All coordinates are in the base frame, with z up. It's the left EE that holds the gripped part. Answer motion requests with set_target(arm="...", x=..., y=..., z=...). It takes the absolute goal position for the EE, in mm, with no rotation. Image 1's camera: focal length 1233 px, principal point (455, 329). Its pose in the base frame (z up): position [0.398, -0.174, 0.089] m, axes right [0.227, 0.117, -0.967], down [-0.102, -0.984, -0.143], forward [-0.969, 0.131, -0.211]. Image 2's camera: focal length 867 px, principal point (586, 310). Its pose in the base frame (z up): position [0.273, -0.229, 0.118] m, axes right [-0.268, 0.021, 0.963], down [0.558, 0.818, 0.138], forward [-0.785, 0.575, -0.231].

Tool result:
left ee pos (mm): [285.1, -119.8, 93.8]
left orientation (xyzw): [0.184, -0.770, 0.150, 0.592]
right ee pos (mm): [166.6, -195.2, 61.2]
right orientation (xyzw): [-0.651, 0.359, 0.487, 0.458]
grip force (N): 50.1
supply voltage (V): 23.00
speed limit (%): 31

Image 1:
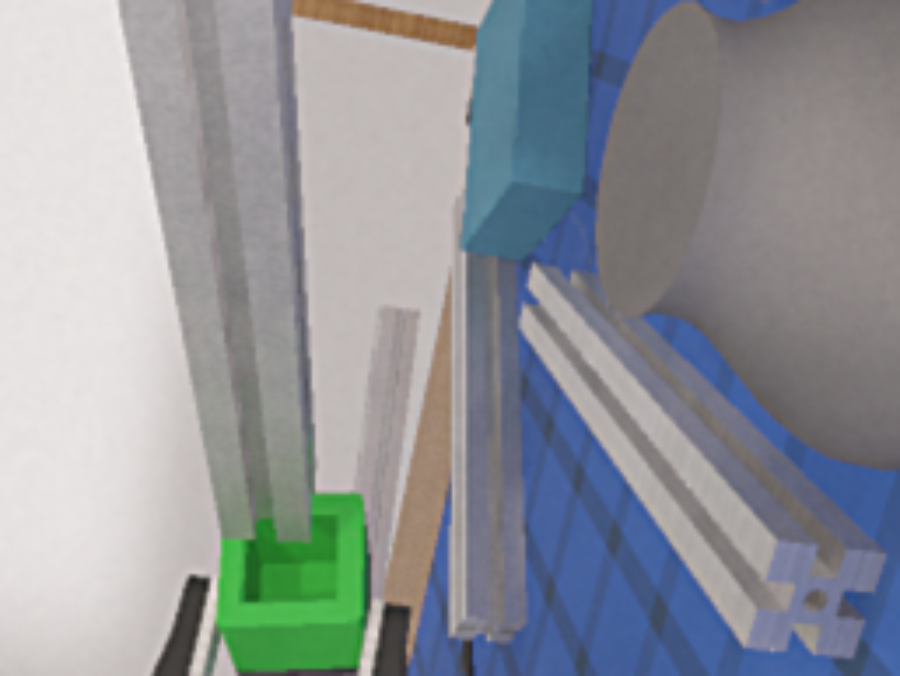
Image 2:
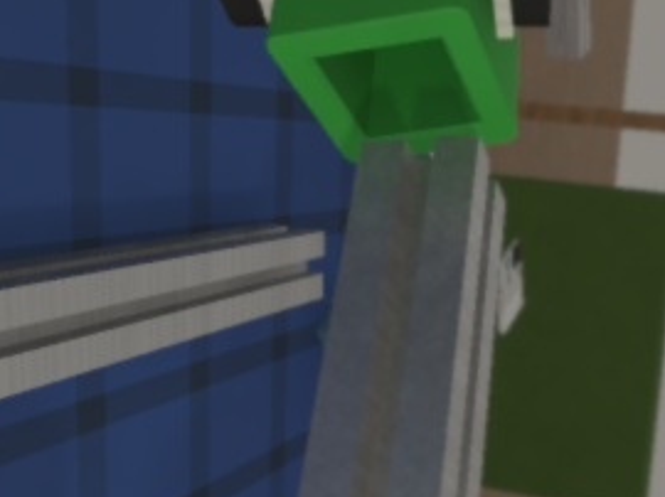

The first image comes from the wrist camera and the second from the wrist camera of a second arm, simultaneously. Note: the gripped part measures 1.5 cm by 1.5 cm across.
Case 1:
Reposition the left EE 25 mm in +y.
set_target(arm="left", x=285.1, y=-94.8, z=93.8)
